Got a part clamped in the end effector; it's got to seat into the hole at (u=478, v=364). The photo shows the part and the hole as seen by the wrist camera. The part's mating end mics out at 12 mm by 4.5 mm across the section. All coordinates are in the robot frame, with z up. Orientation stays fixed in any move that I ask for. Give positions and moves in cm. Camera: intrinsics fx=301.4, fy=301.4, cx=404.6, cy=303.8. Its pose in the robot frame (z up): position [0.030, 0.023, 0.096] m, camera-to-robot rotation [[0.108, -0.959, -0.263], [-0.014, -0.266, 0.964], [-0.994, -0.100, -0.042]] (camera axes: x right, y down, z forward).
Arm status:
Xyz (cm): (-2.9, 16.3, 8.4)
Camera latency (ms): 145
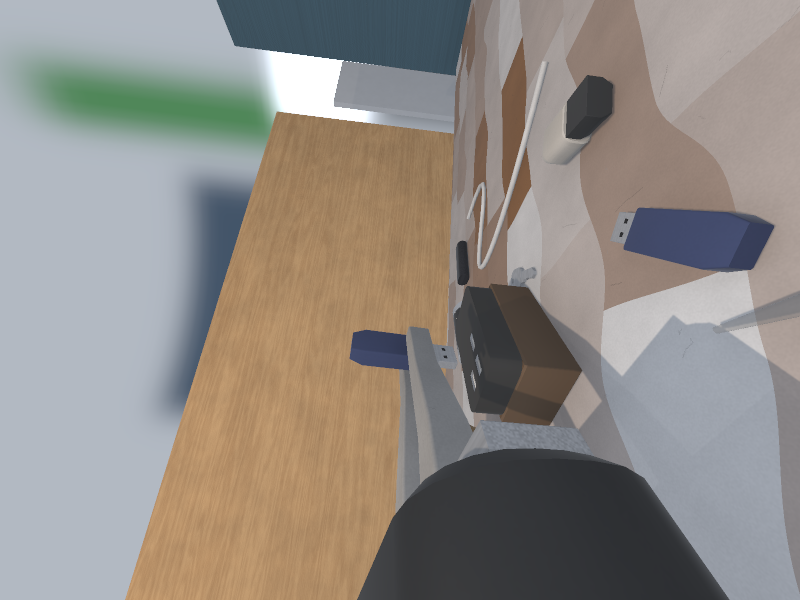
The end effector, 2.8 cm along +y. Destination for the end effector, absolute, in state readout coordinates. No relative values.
(-2.9, 19.1, 8.4)
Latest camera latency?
145 ms
